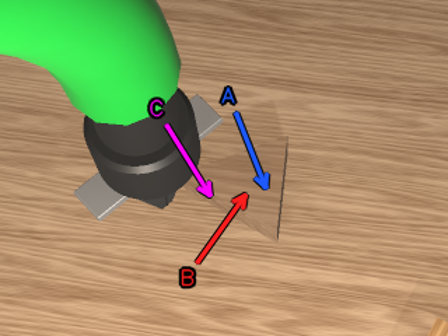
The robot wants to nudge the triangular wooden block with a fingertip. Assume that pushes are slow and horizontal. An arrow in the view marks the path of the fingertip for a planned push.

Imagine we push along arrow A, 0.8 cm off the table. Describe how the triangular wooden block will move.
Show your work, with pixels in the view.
The push goes from (236, 113) to (265, 187).
In the view, it goes mostly down.
The center of mass is at (249, 186).
The push's line passes right of the center of mass.
Pushing down, right of the center of mass, turns it clockwise.
Answer: It slides, and turns clockwise by about 20° (seen from above).
